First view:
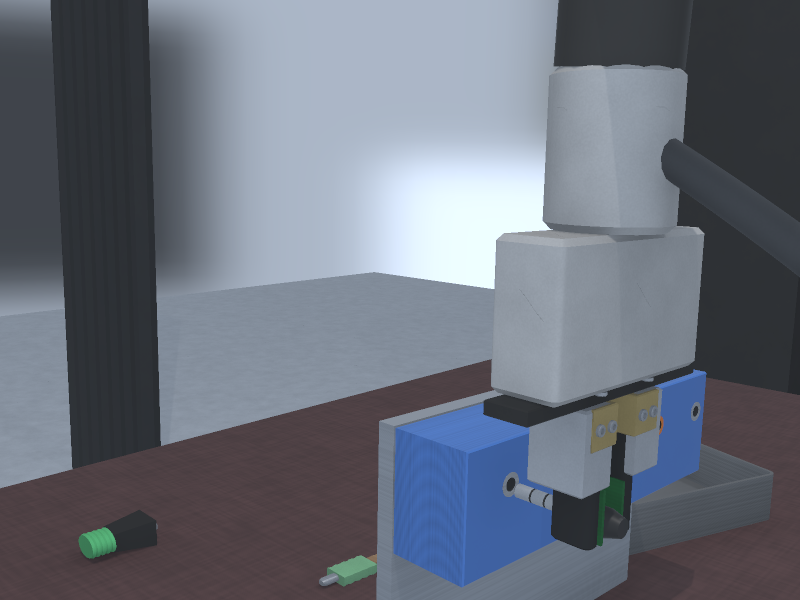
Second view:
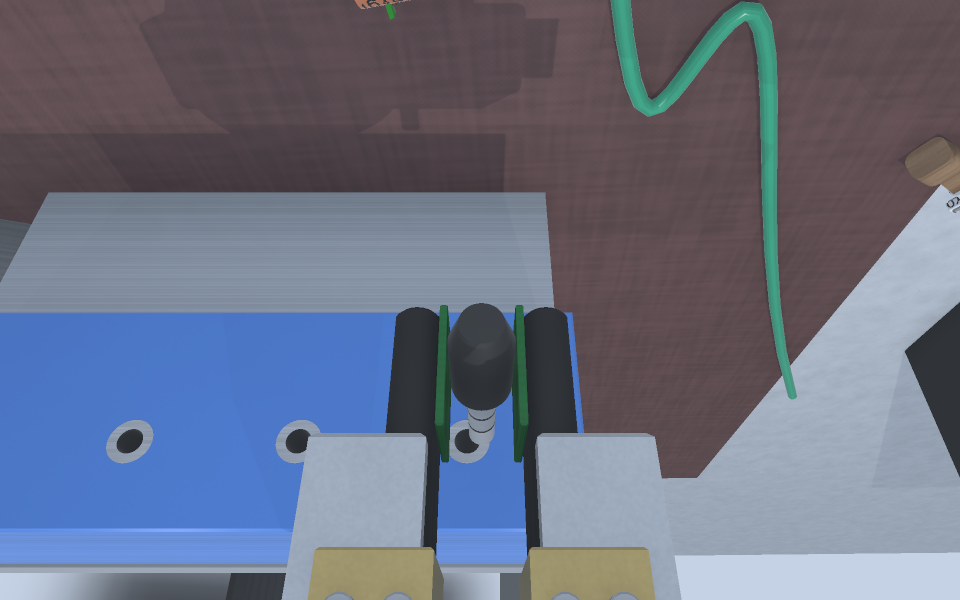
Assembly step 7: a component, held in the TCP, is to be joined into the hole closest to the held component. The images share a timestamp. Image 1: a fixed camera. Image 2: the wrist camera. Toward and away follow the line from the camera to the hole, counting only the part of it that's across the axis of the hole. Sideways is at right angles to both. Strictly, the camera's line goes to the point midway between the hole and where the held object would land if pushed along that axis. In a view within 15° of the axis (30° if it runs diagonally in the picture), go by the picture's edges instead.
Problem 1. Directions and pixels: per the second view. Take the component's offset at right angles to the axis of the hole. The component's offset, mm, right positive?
4 mm
